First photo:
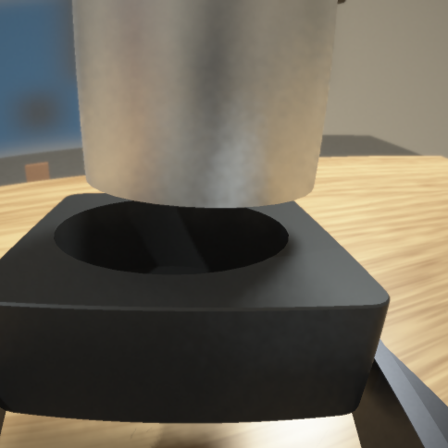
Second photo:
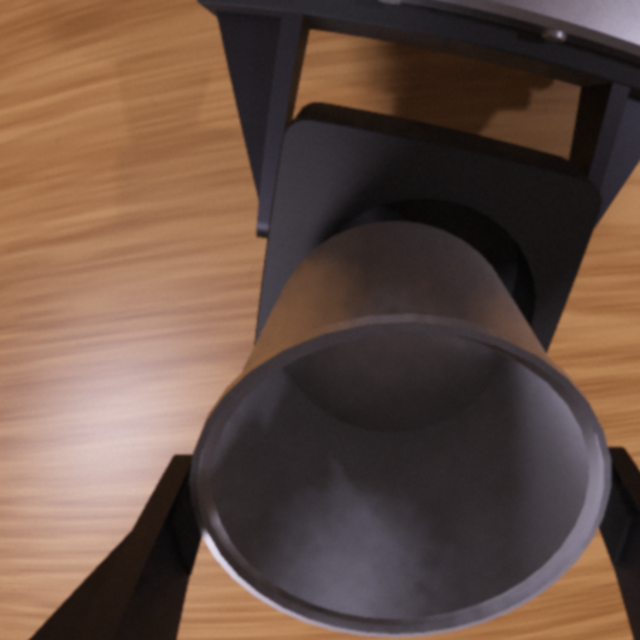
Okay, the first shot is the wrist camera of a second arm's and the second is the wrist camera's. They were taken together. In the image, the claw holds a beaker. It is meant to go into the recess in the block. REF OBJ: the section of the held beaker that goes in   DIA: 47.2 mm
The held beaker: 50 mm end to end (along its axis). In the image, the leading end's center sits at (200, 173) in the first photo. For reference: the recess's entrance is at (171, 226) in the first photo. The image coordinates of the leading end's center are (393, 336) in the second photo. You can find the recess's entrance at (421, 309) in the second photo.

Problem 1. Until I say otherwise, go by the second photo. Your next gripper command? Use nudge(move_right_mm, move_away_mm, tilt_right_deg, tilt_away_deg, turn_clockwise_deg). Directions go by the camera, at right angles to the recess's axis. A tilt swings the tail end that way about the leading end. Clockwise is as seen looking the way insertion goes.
nudge(6.0, 0.6, 0, 3, 0)
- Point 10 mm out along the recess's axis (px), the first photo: (171, 180)
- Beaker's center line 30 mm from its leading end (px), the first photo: (204, 28)
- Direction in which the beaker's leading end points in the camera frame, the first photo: [-0.01, 0.91, 0.40]
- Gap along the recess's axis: 11 mm
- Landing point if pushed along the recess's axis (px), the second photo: (392, 309)
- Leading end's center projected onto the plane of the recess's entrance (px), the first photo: (198, 224)

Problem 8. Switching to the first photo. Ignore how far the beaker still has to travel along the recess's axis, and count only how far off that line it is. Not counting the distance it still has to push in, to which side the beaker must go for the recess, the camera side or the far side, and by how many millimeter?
To the camera side, 1 mm.

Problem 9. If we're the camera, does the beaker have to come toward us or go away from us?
toward us
